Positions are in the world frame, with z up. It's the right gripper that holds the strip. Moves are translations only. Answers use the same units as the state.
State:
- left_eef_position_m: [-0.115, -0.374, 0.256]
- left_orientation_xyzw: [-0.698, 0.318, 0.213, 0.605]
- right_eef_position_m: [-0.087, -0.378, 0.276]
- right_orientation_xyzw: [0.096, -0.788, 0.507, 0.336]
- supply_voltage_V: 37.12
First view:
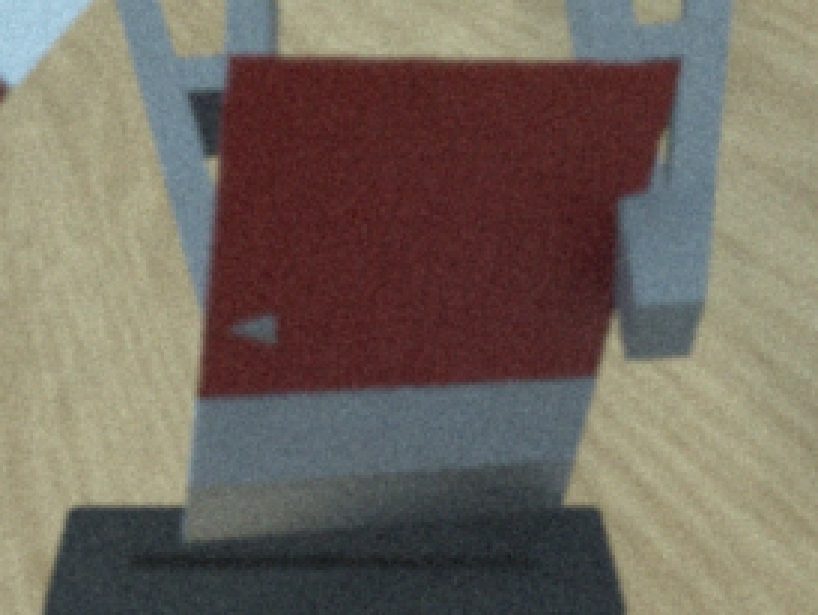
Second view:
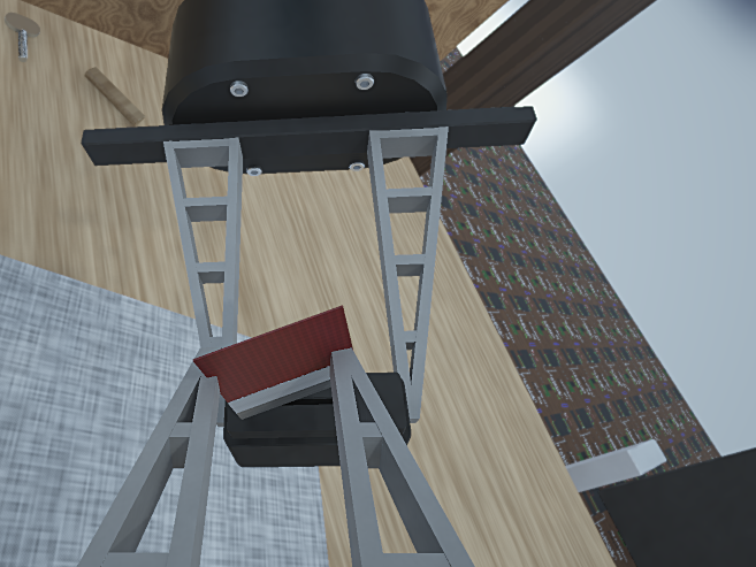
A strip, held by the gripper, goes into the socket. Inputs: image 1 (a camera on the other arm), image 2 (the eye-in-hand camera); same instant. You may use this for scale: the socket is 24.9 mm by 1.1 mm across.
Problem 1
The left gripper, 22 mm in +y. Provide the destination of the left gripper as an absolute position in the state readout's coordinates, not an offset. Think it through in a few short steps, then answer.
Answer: Now at [-0.115, -0.374, 0.256]
Move by [0.000, 0.022, 0.000]
x: -0.115 + 0.000 = -0.115
y: -0.374 + 0.022 = -0.352
z: 0.256 + 0.000 = 0.256
Answer: [-0.115, -0.352, 0.256]
